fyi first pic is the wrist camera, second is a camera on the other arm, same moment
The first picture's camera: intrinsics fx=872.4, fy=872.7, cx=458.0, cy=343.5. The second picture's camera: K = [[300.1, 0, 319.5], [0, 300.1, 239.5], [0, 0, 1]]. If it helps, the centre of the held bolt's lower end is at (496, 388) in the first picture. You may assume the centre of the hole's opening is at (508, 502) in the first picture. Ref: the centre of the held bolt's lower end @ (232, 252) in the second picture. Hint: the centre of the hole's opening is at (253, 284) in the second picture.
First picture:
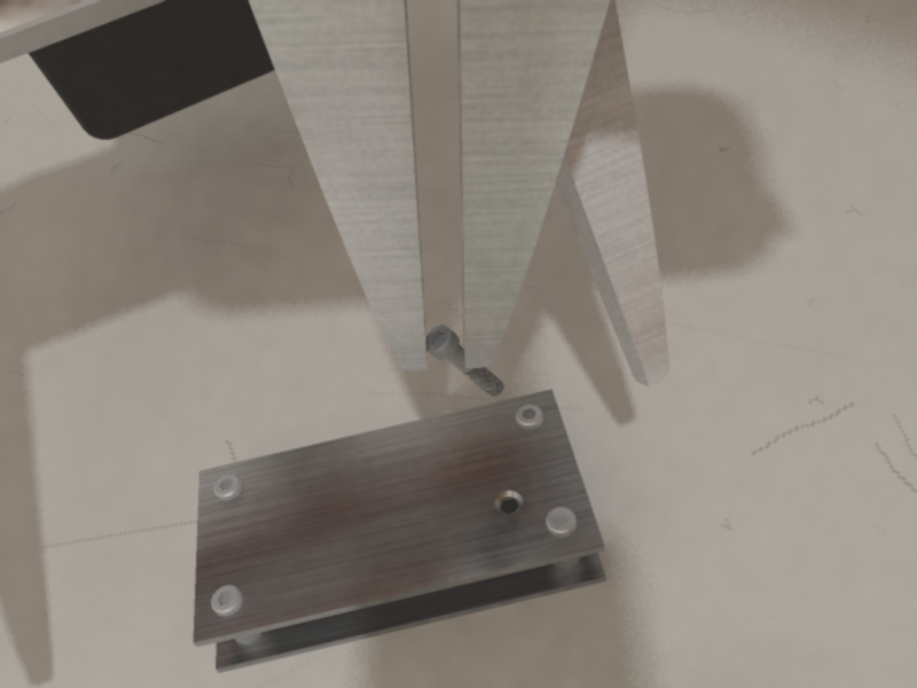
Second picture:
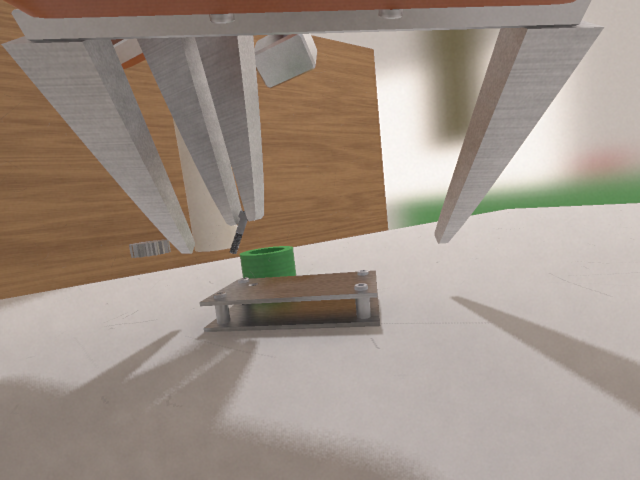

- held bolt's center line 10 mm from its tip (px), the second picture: (240, 229)
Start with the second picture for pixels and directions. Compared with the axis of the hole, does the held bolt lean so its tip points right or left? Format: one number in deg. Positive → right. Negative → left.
-25
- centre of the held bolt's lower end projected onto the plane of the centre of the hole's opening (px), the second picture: (238, 292)
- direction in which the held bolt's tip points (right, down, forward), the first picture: [0.55, 0.47, 0.69]
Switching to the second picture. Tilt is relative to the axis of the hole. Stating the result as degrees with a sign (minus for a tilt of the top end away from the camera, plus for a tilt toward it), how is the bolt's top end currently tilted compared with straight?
+9°
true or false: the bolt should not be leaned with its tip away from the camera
true
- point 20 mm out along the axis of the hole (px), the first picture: (495, 429)
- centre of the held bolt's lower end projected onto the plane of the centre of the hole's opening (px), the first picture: (506, 447)
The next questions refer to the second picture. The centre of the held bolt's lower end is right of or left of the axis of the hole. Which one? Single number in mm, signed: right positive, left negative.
-6.5
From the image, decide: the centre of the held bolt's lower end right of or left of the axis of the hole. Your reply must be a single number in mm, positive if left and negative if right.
+6.5
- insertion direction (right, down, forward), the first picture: [0.14, 0.67, 0.73]
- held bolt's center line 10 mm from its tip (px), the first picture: (462, 359)
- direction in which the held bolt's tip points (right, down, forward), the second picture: [-0.34, 0.93, 0.13]
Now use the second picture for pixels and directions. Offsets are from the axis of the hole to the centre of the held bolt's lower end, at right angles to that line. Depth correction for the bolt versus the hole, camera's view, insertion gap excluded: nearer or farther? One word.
farther
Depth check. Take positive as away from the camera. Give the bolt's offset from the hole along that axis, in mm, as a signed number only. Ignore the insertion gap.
-8.9
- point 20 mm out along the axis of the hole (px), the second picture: (247, 238)
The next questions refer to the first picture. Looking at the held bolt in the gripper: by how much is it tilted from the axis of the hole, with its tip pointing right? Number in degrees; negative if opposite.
+26
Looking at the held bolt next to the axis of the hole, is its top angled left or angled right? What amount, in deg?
26 degrees left
